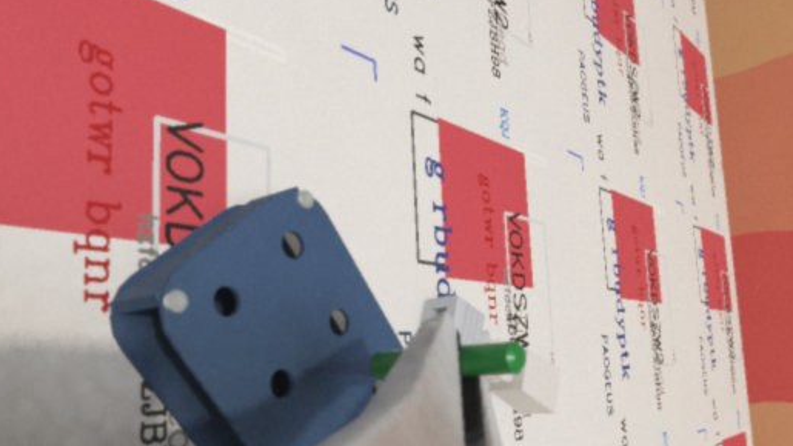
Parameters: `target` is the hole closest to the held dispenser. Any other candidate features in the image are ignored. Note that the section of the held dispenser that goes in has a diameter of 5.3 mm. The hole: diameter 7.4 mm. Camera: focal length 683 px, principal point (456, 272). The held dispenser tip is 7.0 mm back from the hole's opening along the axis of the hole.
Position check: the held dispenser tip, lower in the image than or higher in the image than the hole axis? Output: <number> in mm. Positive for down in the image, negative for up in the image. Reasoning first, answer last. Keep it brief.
Tip at (312, 369), hole at (282, 383)
Gap along the axis ≈ 7.0 mm
Pushed straight in, it lands at (294, 370)
Its miss has a component of 12.3 px up in the image
Scale that way ≈ 4.05 px/mm
Offset = 12.3 / 4.05 = 3.0 mm
So: -3.0
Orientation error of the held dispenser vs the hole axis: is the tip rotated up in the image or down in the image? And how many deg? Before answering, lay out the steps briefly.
Tip at (312, 369)
50 mm back along its center line: (478, 359)
If it were straight, that would be at (478, 359)
The difference has a component of 0.0 px down in the image
At about 4.98 px/mm, that's 0.0 / 4.98 = 0.0 mm
Its tail end leans asin(0.0 / 50) = 0° that way
So: 0°
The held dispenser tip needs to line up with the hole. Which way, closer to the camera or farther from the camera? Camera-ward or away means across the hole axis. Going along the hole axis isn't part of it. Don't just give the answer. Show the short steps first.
Tip at (312, 369), hole at (282, 383)
Gap along the axis ≈ 7.0 mm
Pushed straight in, it lands at (294, 370)
Its miss has a component of 12.0 px farther from the camera
Scale that way ≈ 3.21 px/mm
Offset = 12.0 / 3.21 = 3.7 mm
So: Closer
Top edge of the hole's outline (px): (282, 368)
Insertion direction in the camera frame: [-0.80, 0.12, 0.59]
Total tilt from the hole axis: 0°
